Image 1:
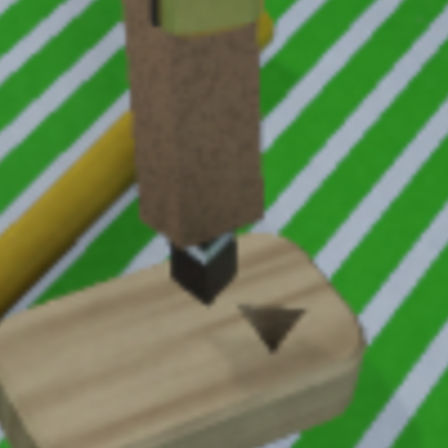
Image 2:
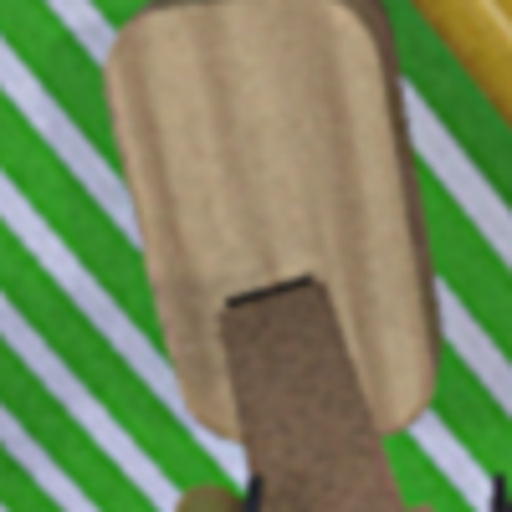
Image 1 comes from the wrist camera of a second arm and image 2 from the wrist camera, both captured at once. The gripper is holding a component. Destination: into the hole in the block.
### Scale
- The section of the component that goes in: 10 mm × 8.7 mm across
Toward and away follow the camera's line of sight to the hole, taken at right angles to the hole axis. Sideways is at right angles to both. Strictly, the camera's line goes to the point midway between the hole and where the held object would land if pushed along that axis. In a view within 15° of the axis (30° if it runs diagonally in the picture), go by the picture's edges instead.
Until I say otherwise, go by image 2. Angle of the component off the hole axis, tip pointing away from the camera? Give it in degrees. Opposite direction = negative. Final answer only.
9
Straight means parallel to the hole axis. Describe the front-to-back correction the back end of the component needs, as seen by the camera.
Leaning away from the camera
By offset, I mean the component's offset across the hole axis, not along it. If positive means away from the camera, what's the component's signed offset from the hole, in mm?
-11 mm
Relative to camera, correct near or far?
Far
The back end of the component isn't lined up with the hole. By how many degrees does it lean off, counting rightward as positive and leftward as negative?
+16°
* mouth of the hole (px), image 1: (272, 321)
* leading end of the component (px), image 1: (205, 288)
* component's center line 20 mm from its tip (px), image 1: (198, 169)
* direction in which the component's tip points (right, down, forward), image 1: [0.10, 0.84, 0.53]
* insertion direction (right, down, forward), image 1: [-0.01, 0.65, 0.76]
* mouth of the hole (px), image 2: (266, 355)
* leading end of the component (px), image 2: (275, 306)
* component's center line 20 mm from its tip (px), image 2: (298, 393)
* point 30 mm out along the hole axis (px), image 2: (204, 497)
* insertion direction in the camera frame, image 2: [0.15, -0.40, 0.90]
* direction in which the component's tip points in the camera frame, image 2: [-0.17, -0.37, 0.91]
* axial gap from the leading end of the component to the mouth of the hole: 8 mm
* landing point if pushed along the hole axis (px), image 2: (288, 276)
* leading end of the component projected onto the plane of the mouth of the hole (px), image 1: (201, 320)
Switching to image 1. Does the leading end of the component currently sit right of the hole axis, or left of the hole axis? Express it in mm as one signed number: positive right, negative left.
-11
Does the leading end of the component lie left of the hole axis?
yes
